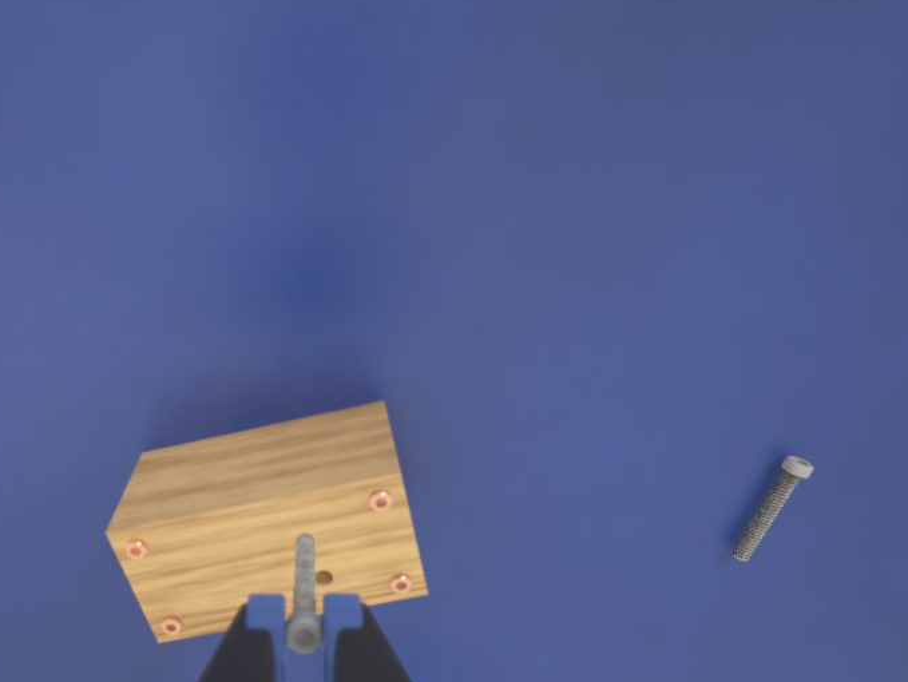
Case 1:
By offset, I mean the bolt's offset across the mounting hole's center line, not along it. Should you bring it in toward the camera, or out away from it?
Out away from it

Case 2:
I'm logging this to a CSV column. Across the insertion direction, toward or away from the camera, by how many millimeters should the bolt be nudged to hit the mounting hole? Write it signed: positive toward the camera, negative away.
-16.9

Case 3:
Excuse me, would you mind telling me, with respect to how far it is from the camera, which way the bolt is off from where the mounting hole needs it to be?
Too near the camera

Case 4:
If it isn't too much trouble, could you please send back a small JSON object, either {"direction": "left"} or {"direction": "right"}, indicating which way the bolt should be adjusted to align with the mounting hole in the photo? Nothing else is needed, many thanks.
{"direction": "right"}

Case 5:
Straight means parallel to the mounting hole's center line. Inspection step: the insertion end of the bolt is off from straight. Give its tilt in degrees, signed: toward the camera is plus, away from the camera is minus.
-12.9°
